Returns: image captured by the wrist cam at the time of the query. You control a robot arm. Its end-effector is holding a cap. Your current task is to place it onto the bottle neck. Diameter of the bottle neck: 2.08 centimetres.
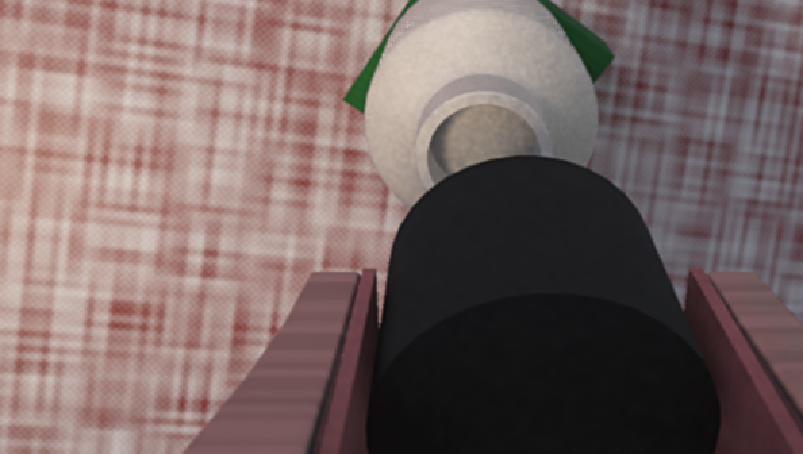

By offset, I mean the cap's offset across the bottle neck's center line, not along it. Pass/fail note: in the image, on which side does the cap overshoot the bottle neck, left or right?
Right
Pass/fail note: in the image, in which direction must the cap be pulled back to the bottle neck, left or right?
Left
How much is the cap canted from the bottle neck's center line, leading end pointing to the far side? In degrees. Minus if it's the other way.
-5
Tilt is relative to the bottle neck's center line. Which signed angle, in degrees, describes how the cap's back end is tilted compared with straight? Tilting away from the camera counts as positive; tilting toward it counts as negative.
+5°
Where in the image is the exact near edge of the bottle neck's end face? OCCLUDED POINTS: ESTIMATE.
[476, 95]
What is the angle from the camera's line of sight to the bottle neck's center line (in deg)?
21°
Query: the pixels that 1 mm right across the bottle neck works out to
6.7
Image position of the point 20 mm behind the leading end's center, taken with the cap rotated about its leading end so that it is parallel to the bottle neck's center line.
[541, 410]
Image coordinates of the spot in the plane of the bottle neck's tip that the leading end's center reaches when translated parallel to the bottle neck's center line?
[499, 130]
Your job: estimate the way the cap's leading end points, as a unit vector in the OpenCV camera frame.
[0.00, -0.44, 0.90]
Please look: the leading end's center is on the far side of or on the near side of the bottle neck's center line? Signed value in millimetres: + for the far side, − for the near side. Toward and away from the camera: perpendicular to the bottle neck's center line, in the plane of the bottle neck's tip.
-4.2
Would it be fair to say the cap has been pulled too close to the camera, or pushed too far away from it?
pulled
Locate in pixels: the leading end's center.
[520, 273]
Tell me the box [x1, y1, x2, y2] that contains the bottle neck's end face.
[417, 94, 550, 219]
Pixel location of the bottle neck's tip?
[483, 158]
